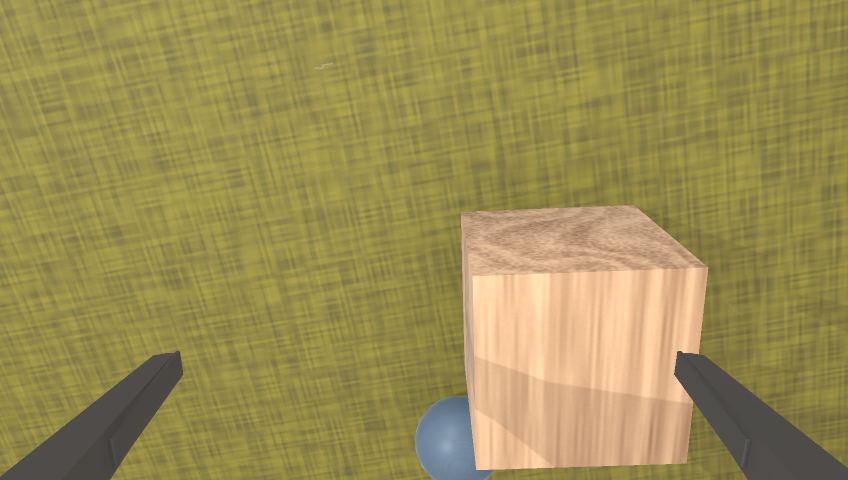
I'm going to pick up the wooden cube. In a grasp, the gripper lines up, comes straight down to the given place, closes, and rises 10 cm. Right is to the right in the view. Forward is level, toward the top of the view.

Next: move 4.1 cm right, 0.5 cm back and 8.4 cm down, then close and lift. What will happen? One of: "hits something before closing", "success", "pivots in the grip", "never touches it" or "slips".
success
